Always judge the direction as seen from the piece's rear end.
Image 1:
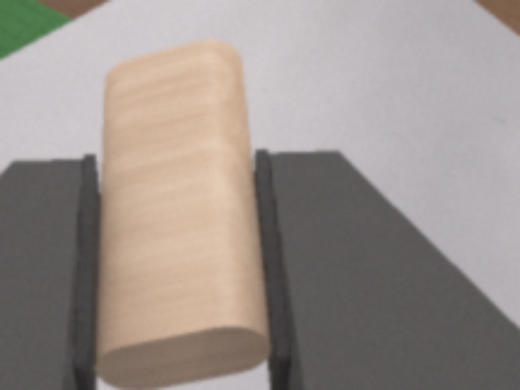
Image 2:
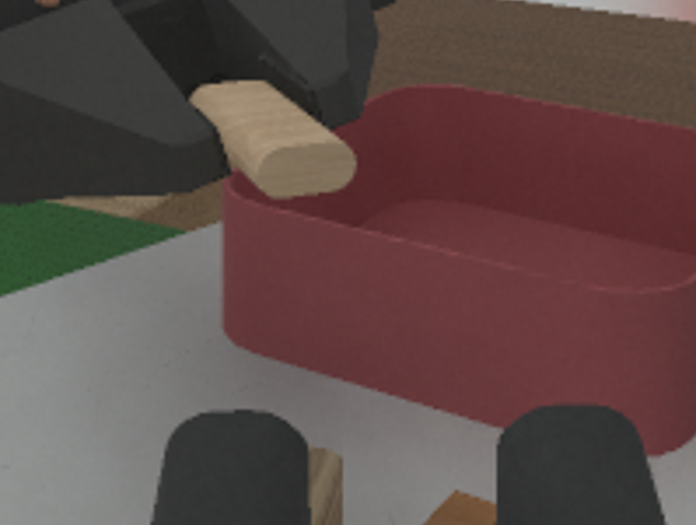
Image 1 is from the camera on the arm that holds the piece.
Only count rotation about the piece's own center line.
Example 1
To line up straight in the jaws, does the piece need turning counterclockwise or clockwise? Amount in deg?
17° clockwise
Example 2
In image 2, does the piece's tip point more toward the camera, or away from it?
Toward
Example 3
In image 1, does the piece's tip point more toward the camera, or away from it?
Away
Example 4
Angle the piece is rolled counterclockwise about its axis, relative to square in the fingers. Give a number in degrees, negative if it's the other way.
17
